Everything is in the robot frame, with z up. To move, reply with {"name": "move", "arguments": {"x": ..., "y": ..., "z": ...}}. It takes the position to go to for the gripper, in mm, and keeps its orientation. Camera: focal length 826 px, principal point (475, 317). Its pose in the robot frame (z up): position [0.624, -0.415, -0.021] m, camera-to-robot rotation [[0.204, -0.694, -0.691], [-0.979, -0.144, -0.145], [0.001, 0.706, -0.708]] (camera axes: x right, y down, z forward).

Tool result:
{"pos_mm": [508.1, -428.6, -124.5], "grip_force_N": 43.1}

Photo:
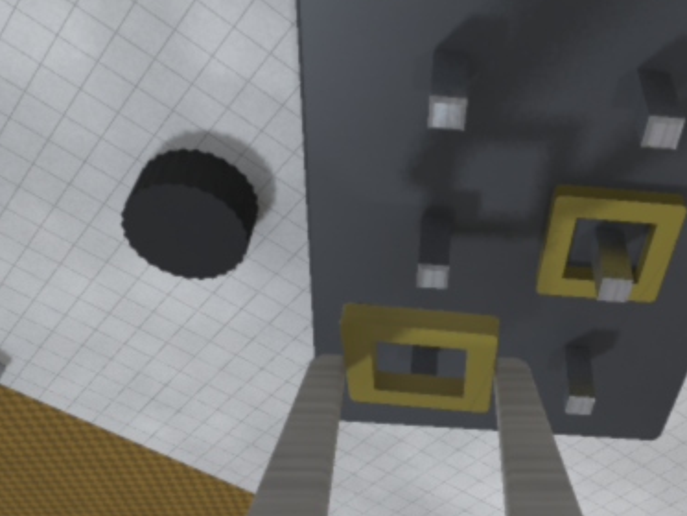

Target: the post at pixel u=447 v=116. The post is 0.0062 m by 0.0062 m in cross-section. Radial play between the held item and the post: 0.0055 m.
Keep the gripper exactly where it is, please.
{"name": "move", "arguments": {"x": 508.1, "y": -428.6, "z": -124.5}}
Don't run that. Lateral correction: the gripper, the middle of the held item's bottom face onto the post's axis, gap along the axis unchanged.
{"name": "move", "arguments": {"x": 547.7, "y": -425.8, "z": -124.5}}
